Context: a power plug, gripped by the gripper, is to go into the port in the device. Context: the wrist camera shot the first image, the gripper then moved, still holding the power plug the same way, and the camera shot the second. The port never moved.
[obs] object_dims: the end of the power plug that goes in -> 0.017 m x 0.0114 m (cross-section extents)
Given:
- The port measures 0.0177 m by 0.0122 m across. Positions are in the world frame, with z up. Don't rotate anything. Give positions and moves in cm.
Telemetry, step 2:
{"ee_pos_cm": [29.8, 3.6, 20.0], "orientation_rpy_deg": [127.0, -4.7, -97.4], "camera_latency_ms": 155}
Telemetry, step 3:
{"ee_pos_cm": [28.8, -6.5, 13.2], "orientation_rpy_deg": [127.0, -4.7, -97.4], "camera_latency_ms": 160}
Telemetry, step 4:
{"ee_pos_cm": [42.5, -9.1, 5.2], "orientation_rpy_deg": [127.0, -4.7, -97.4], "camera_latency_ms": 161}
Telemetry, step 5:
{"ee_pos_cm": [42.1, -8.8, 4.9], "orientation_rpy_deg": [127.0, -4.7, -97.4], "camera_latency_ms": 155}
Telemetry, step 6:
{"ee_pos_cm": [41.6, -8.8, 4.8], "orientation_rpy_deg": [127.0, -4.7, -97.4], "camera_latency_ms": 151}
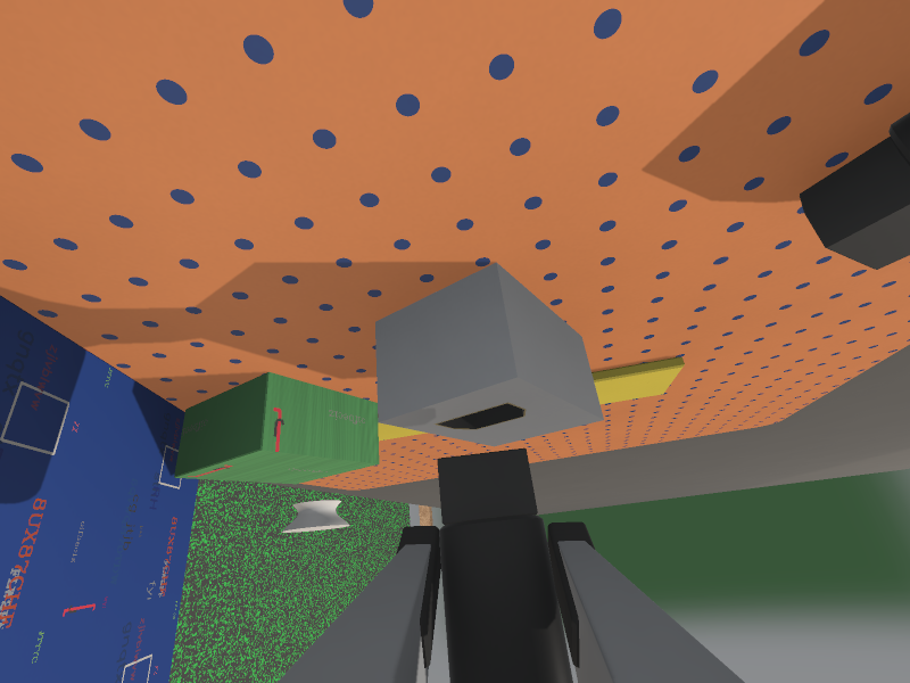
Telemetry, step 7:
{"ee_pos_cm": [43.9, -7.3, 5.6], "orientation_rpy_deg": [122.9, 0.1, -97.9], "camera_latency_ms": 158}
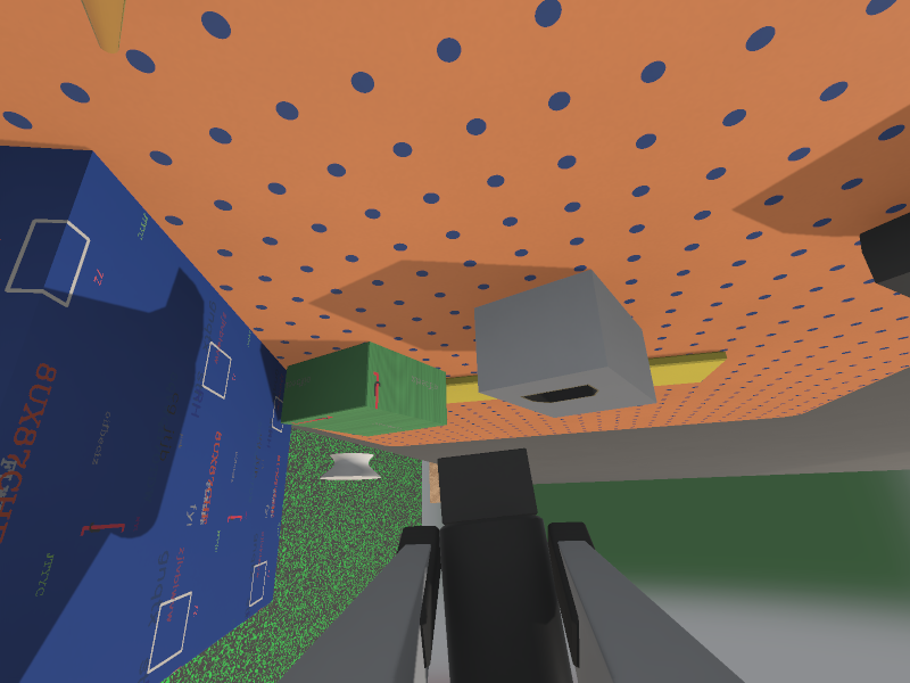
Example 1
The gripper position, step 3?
[28.8, -6.5, 13.2]
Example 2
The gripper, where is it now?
[43.9, -7.3, 5.6]
